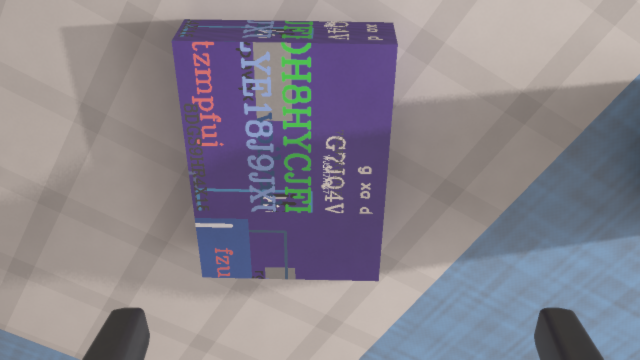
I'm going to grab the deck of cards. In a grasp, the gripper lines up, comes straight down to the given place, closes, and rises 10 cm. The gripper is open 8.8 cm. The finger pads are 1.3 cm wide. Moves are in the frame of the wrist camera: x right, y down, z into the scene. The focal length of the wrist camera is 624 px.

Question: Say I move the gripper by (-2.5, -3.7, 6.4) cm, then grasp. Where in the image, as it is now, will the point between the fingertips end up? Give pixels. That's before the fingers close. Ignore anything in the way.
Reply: (258, 166)

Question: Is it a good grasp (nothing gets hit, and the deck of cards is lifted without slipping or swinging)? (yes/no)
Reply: yes
